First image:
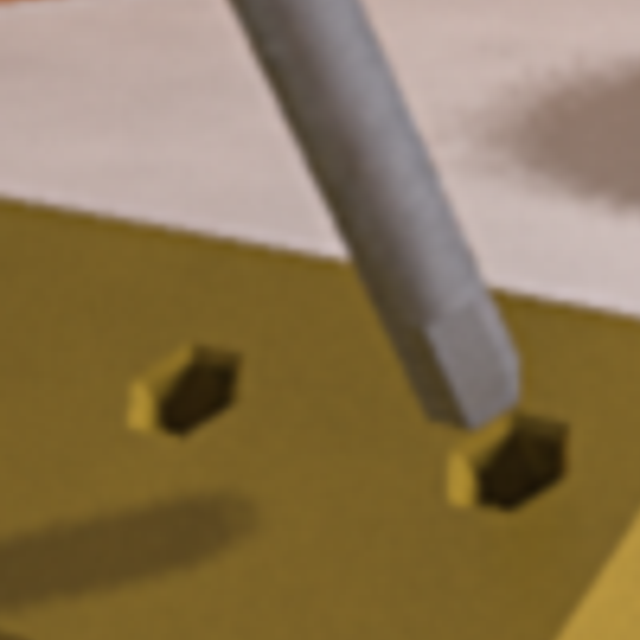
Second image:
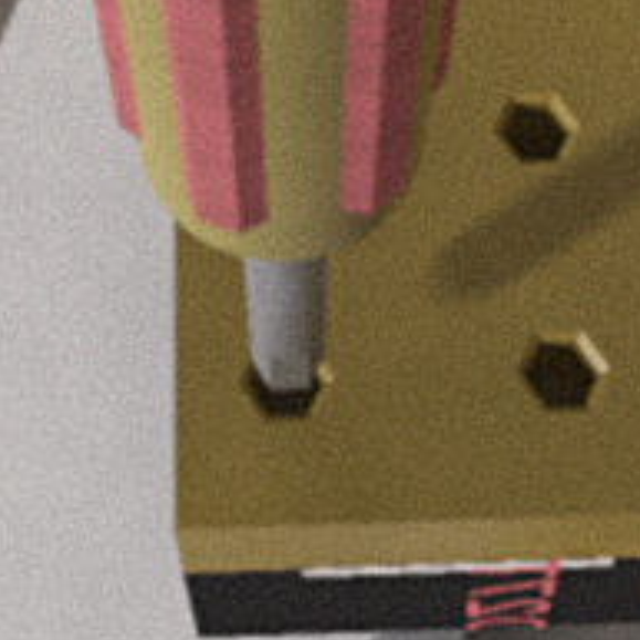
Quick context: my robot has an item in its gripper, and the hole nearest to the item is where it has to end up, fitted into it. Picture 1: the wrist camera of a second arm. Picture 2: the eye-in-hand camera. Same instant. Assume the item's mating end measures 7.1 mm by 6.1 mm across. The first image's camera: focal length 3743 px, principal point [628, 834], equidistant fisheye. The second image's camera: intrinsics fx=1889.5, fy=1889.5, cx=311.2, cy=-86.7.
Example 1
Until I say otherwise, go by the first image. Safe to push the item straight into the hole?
Yes. It's lined up and straight, so guide it straight in.
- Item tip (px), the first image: [475, 396]
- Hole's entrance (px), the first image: [509, 462]
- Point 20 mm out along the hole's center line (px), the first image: [410, 245]
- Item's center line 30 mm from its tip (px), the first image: [317, 49]
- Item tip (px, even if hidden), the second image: [288, 359]
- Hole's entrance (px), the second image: [286, 380]
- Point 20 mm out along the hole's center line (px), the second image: [284, 309]
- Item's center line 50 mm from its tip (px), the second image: [282, 134]
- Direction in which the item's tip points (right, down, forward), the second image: [0.00, 0.53, 0.85]
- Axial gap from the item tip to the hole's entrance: 0.0063 m
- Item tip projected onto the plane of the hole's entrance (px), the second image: [289, 380]
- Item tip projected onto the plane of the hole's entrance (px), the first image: [505, 462]
